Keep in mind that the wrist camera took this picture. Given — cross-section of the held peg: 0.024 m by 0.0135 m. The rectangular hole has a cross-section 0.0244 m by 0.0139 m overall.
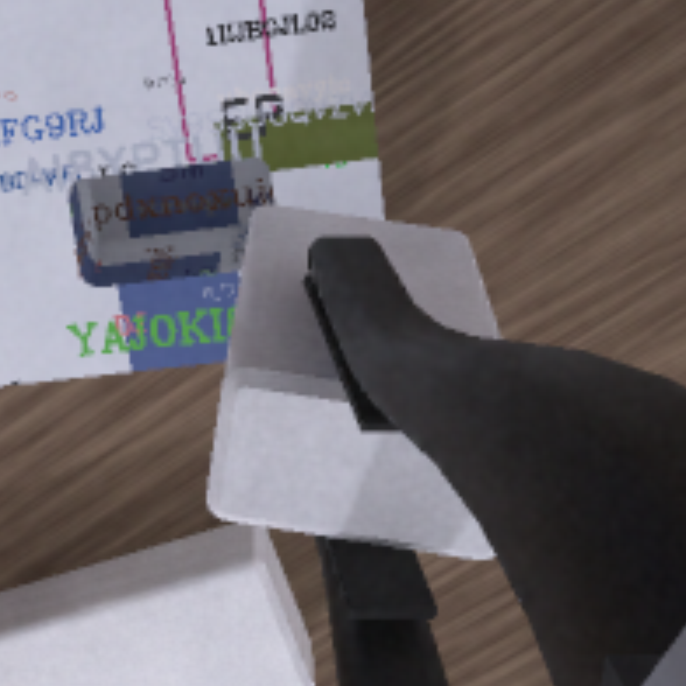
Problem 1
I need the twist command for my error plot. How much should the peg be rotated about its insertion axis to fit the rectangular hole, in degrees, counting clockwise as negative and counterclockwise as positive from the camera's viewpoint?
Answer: 15°
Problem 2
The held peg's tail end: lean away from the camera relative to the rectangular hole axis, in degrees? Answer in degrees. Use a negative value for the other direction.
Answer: -1
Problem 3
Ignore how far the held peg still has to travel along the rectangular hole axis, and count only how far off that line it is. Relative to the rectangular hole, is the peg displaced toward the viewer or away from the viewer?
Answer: Away from the viewer
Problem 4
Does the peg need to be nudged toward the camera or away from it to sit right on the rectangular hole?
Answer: Toward it
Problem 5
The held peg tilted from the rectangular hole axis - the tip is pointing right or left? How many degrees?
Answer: right, 3 deg
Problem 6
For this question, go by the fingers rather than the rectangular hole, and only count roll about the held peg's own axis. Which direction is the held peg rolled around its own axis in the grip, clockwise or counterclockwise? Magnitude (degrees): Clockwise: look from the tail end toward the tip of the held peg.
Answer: clockwise, 6 deg
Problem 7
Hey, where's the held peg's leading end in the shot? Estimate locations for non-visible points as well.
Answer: (352, 272)
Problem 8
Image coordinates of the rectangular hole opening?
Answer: (174, 223)
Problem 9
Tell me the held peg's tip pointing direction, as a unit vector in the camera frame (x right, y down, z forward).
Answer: [0.11, -0.31, 0.94]
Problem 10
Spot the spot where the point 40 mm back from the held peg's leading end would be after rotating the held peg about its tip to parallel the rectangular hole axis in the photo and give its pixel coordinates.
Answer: (383, 432)
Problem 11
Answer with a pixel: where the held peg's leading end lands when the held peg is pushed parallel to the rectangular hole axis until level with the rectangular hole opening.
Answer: (345, 236)
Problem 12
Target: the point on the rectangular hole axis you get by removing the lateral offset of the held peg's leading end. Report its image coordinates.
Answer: (168, 257)
